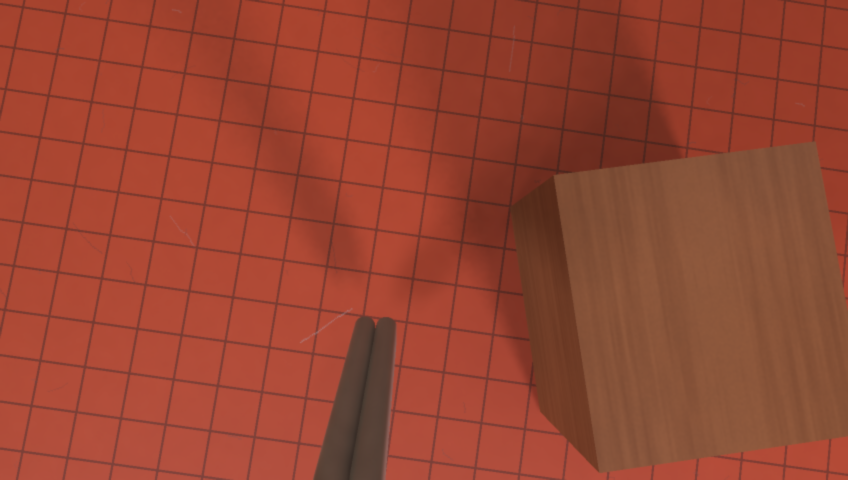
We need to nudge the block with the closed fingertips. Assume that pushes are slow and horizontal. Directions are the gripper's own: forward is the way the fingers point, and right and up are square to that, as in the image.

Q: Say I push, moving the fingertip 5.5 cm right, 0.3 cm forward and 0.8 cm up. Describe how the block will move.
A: It slides along with almost no turn.
